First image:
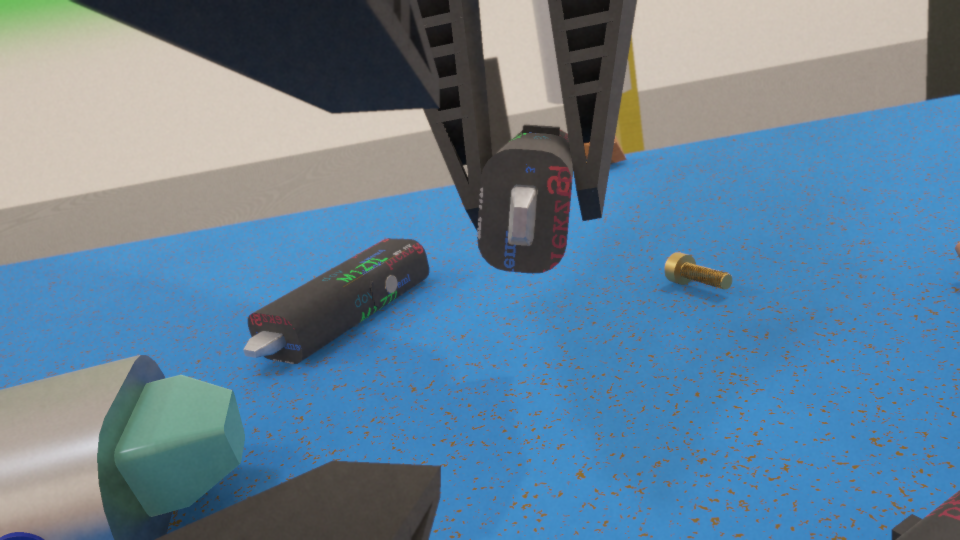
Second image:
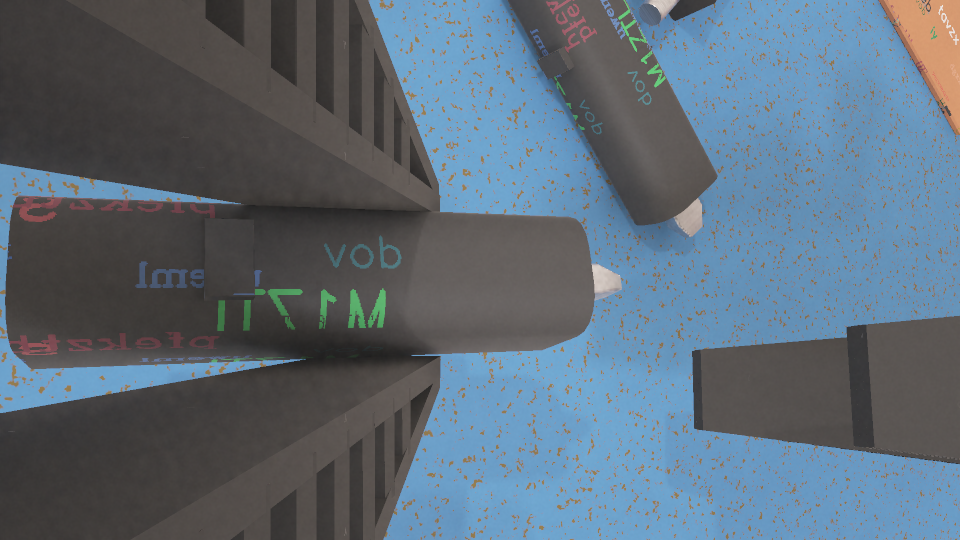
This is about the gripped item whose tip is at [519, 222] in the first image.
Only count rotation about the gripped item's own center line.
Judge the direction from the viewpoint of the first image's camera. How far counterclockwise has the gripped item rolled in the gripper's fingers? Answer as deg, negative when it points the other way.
-14
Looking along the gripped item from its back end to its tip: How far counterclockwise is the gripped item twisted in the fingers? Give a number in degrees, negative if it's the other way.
14
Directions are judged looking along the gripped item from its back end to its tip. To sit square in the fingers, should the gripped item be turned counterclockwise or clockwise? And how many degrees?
Clockwise, 14°
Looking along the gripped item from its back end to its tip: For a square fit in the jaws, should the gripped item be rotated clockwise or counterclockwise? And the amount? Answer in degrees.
Clockwise, 14°
